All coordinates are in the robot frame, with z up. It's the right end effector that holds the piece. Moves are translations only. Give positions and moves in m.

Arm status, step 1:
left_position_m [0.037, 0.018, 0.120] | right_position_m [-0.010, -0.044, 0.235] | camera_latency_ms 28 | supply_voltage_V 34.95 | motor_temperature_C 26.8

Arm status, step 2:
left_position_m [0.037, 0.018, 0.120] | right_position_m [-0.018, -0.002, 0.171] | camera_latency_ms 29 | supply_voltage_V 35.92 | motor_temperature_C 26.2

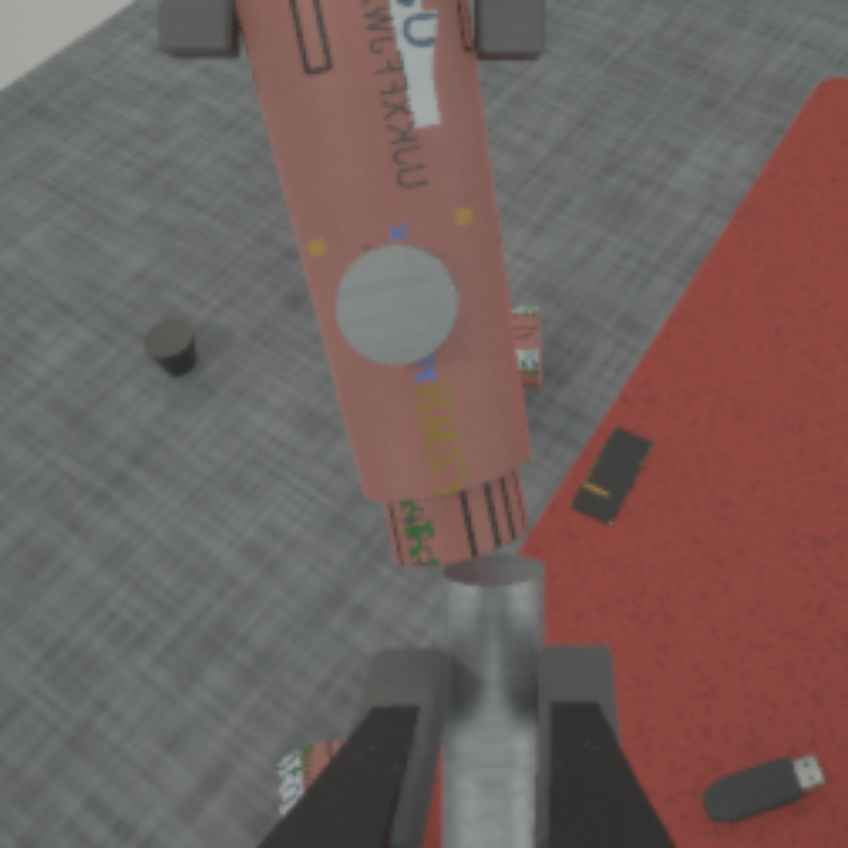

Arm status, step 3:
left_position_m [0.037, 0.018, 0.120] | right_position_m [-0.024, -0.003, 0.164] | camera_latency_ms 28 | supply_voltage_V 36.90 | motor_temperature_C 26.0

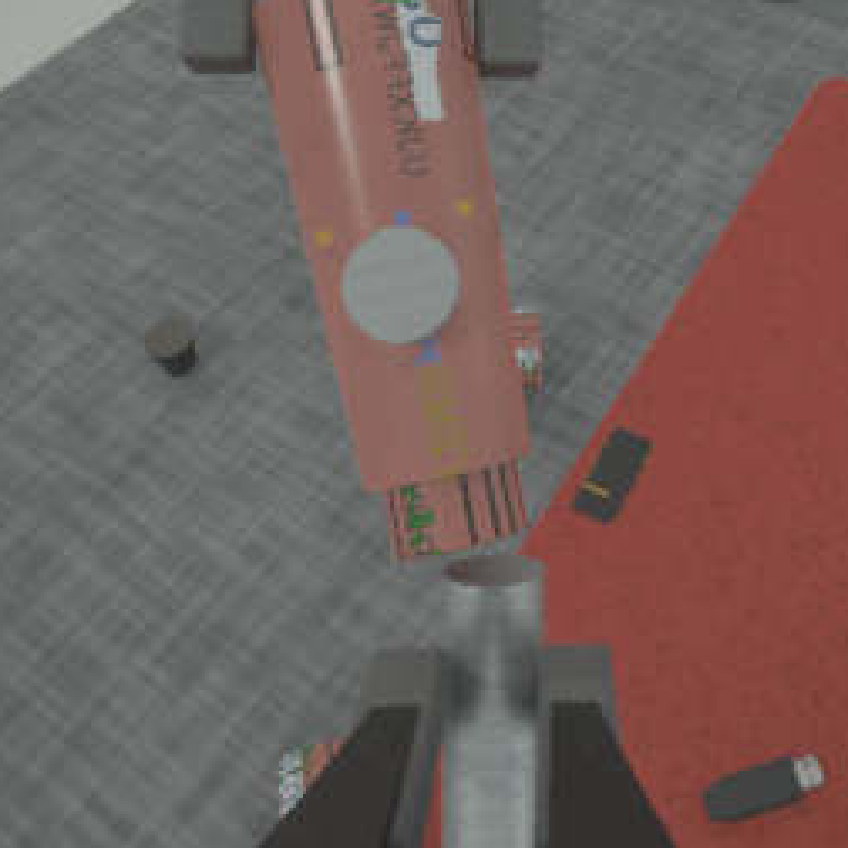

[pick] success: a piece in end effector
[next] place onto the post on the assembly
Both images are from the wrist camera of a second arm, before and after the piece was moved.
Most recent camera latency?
28 ms
